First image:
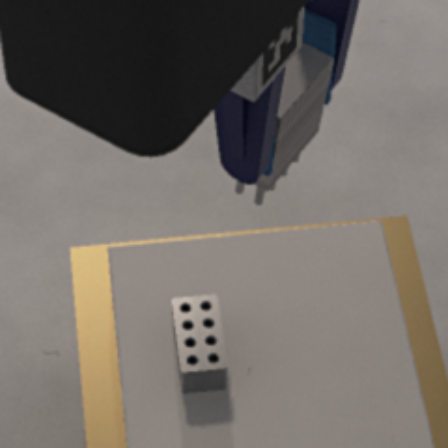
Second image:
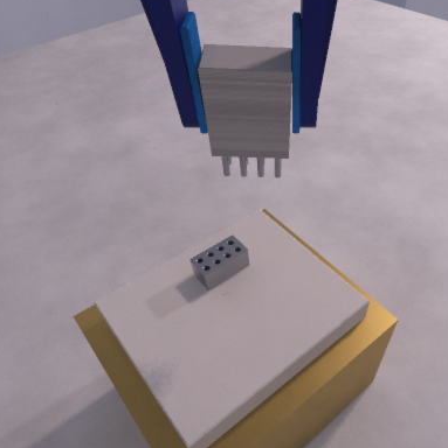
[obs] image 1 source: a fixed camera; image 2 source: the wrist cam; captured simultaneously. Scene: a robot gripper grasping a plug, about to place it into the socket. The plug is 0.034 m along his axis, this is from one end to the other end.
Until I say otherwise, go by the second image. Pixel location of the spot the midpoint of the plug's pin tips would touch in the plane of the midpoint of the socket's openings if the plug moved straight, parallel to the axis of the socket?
(262, 267)
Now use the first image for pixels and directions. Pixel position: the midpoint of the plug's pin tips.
(267, 174)
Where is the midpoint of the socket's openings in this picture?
(199, 332)
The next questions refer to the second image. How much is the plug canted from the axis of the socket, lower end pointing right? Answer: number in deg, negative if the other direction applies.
-1.4
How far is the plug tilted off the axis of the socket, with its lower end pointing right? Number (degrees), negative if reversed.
-1.4
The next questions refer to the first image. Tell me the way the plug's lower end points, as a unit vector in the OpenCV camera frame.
[-0.05, 0.62, 0.78]
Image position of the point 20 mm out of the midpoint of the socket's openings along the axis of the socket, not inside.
(198, 285)
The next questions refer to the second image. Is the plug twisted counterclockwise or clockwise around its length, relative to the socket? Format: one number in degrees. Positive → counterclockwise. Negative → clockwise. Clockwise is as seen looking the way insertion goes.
-40.5
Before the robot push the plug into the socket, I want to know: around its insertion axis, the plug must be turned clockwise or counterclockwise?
Counterclockwise
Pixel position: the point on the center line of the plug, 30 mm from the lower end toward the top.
(247, 73)
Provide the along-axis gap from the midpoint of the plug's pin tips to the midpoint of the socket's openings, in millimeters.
47.8 mm
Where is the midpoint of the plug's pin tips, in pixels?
(252, 169)
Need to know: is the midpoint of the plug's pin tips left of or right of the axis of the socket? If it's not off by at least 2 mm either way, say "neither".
right
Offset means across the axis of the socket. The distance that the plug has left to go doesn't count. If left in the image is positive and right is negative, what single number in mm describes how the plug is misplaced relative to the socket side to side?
-16.3 mm
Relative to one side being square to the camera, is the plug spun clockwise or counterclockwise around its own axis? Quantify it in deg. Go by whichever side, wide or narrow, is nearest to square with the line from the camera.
clockwise, 5.2°
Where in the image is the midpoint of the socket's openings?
(219, 254)
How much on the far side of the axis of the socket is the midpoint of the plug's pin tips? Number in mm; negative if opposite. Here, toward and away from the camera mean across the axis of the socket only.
-10.2
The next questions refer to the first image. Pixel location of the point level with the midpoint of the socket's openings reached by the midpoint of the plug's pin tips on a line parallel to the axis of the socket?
(262, 294)
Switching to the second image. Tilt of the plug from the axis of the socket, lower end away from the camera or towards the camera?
away
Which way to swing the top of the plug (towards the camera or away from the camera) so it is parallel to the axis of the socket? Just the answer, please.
away
